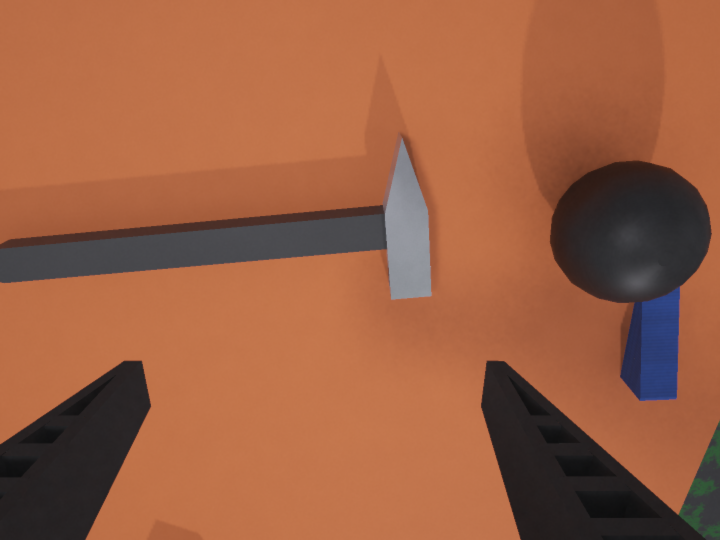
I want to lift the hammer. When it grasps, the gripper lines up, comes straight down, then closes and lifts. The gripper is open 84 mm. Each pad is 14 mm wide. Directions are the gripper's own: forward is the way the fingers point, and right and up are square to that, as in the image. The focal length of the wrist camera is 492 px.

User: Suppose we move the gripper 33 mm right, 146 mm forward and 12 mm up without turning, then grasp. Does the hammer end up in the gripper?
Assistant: No.
